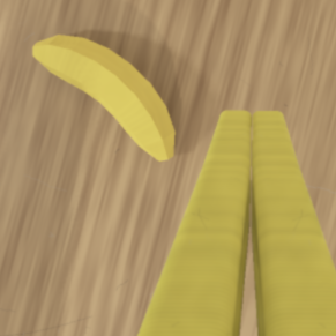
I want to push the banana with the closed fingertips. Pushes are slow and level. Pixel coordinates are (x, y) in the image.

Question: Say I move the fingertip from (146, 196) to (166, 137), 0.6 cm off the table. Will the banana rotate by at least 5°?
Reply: Yes

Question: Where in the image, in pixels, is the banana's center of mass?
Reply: (111, 88)

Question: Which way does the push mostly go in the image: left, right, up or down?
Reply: up
